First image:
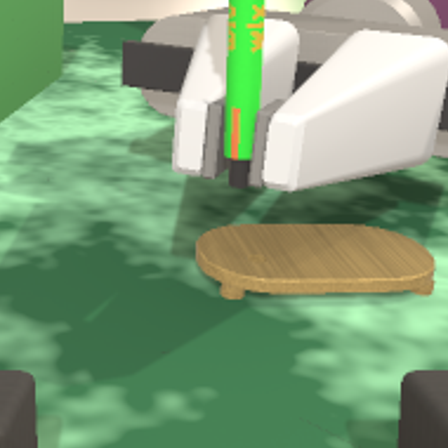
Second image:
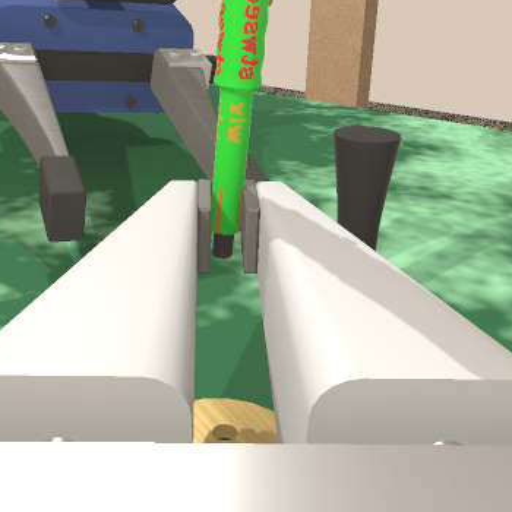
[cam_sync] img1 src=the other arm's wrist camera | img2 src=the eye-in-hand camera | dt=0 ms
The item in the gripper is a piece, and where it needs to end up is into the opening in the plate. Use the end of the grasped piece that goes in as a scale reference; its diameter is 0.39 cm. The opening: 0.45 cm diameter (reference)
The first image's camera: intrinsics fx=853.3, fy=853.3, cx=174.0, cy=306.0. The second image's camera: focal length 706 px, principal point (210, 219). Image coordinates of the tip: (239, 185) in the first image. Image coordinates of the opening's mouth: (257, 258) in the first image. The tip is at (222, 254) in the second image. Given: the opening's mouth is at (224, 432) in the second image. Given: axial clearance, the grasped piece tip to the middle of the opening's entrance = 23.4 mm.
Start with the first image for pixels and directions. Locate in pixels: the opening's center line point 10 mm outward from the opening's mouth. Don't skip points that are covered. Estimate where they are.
(262, 214)
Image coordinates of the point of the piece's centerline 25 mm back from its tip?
(245, 39)
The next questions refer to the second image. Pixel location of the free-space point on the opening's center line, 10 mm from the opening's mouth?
(226, 384)
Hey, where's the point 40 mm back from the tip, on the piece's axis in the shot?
(240, 46)
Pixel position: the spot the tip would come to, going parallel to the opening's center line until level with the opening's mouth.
(219, 357)
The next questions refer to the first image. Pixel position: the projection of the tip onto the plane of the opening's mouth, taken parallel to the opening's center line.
(227, 303)
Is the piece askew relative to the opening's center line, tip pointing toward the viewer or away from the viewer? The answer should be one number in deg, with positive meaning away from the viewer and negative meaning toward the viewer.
-0.6
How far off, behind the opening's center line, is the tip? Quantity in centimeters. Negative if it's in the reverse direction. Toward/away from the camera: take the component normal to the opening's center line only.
-2.36
